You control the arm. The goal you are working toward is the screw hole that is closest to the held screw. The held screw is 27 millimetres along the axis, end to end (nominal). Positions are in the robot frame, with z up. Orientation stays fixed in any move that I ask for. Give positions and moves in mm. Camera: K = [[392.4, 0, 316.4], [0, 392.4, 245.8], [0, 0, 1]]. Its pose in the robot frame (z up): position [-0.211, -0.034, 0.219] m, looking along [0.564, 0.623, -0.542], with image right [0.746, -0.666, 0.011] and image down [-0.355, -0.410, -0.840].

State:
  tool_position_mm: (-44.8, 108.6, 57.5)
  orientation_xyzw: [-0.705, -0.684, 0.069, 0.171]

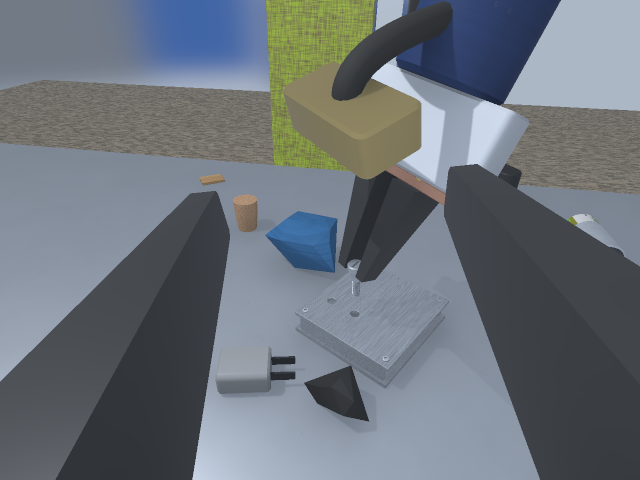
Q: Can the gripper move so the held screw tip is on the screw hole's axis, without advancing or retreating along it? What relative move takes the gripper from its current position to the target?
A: (0.6, 0.1, 0.0)
